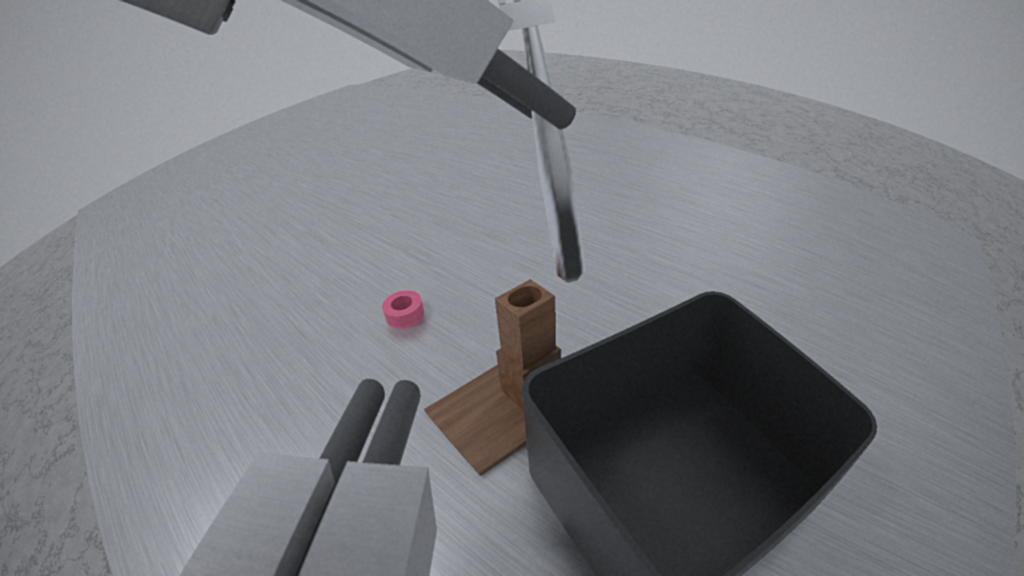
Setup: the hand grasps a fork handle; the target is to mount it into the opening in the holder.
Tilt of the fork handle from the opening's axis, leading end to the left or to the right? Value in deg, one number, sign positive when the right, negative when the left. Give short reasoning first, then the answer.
Leading end at (571,278)
50 mm back along its center line: (556,177)
If it were straight, that would be at (571,177)
The difference has a component of 15.0 px to the left
At about 2.49 px/mm, that's 15.0 / 2.49 = 6.0 mm
Its upper end leans asin(6.0 / 50) = 7° that way, so its leading end points to the right
Answer: +7
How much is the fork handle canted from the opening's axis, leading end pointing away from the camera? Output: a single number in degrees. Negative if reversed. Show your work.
Leading end at (571,278)
50 mm back along its center line: (556,177)
If it were straight, that would be at (571,177)
The difference has a component of 1.1 px further from the camera
At about 1.03 px/mm, that's 1.1 / 1.03 = 1.1 mm
Its upper end leans asin(1.1 / 50) = 1° that way, so its leading end points nearer to the camera
Answer: -1
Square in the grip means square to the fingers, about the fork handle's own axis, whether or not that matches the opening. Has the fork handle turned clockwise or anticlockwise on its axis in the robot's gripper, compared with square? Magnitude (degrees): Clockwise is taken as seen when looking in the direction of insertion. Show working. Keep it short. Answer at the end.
Across its leading end, its midline runs from (563,280) to (580,276)
Square in the fingers, that would run from (565,282) to (578,274)
So it's rolled about 21° clockwise
Answer: 21° clockwise
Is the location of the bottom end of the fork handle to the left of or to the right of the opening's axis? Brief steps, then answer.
Leading end at (571,278), opening at (524,296)
Gap along the axis ≈ 9.7 mm
Pushed straight in, it lands at (571,294)
Its miss has a component of 47.0 px to the right
Scale that way ≈ 2.13 px/mm
Offset = 47.0 / 2.13 = 22.1 mm
Answer: Right
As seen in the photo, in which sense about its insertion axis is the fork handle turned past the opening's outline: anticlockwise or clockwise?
clockwise
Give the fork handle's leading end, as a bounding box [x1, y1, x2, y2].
[563, 274, 580, 282]
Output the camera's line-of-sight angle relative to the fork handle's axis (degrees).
55
